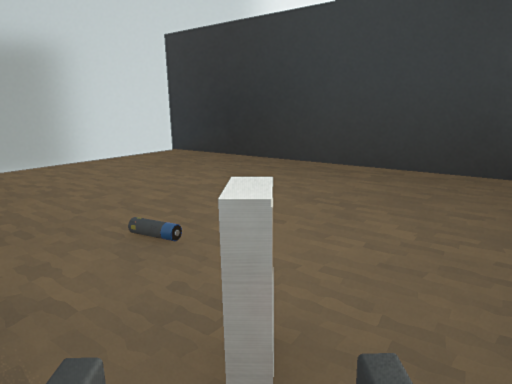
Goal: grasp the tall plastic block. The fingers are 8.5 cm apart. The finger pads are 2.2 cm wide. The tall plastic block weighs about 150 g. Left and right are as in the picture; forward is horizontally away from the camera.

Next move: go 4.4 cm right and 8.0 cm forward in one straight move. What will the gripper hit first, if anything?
The tall plastic block
